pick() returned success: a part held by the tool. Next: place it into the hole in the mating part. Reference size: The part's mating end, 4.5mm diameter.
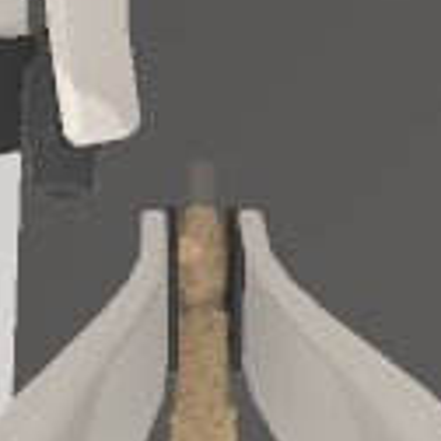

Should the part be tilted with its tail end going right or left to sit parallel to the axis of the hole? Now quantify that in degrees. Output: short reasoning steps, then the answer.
Leading end at [201, 164]
30 mm back along its center line: [202, 358]
If it were straight, that would be at [199, 358]
The difference has a component of 2.6 px right
At about 6.86 px/mm, that's 2.6 / 6.86 = 0.4 mm
Its tail end leans asin(0.4 / 30) = 1° that way, so its leading end points left
Answer: left, 1 degree
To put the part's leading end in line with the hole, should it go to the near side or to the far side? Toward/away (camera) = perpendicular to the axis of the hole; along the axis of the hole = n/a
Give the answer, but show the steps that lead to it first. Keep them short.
Leading end at [201, 164], hole at [62, 195]
Gap along the axis ≈ 1.9 mm
Pushed straight in, it lands at [201, 152]
Its miss has a component of 46.0 px to the near side
Scale that way ≈ 2.11 px/mm
Offset = 46.0 / 2.11 = 21.8 mm
Answer: far side
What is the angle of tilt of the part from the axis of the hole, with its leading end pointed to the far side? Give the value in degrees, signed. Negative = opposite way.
0
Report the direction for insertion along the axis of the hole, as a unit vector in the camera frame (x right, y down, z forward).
[0.02, -0.97, 0.26]
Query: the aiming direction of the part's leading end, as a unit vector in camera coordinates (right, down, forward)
[0.00, -0.97, 0.26]
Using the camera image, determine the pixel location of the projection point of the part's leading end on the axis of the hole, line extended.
[61, 205]
